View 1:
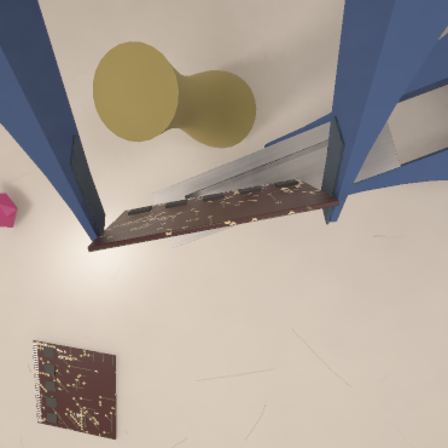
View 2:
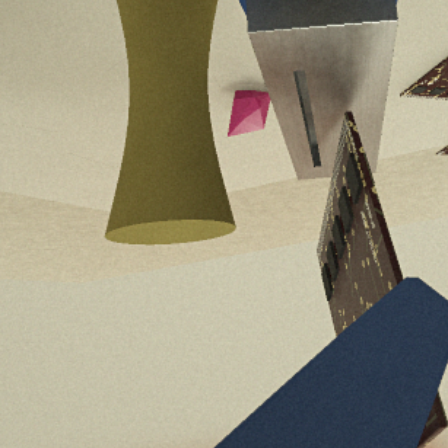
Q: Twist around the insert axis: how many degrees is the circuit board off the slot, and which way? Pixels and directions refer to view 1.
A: 11°, clockwise
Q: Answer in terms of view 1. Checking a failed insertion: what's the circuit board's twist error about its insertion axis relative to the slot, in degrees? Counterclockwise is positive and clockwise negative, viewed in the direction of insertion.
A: -11°
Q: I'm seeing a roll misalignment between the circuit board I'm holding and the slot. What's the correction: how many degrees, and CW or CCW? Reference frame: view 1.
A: 11° CCW
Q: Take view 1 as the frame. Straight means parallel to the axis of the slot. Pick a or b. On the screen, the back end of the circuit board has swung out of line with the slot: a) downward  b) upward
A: a
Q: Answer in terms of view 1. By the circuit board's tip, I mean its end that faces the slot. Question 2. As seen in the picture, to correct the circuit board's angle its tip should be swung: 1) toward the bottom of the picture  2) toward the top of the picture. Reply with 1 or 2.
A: 1
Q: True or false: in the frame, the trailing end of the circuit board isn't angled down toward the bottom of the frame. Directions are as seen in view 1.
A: False
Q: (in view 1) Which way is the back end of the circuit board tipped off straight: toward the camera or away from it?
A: The back end is tipped toward the camera.
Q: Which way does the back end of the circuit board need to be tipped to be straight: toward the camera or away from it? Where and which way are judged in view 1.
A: The back end needs to be tipped away from the camera.
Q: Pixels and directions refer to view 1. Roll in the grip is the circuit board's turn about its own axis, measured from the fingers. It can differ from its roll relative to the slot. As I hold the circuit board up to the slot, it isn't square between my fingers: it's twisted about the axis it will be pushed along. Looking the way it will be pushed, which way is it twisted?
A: Counterclockwise
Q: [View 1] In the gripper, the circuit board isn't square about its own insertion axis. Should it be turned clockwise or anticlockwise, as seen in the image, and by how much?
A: clockwise, 6°
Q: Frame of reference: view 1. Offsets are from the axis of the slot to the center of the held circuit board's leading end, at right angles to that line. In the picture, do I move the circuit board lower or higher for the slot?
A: Move it higher in the picture.
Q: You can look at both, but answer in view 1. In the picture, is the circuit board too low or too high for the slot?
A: It's too low in the picture.
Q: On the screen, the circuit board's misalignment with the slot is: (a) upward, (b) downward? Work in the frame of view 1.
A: (b) downward
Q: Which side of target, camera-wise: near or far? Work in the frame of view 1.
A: Far.
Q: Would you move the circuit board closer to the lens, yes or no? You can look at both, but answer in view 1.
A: Yes
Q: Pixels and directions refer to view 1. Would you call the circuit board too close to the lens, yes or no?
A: No
